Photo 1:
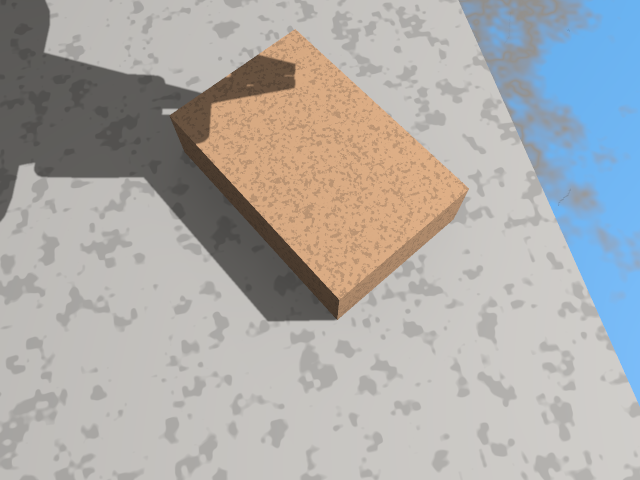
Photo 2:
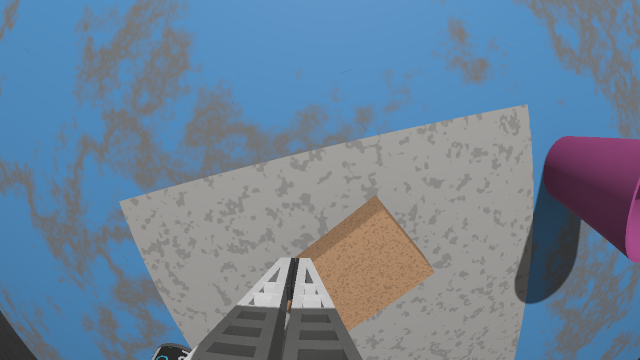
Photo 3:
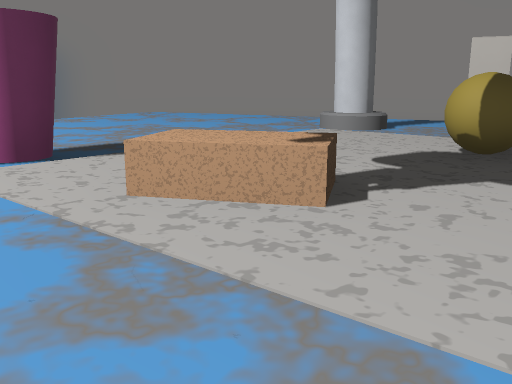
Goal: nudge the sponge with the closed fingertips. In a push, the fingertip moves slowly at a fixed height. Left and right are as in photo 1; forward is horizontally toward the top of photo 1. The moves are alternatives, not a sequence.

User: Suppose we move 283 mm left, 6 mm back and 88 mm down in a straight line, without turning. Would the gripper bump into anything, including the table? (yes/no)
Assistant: yes

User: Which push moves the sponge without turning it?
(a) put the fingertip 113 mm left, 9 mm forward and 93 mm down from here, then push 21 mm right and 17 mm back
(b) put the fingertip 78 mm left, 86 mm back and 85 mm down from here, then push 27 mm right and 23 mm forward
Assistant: (a)

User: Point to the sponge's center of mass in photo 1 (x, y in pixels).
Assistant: (315, 168)
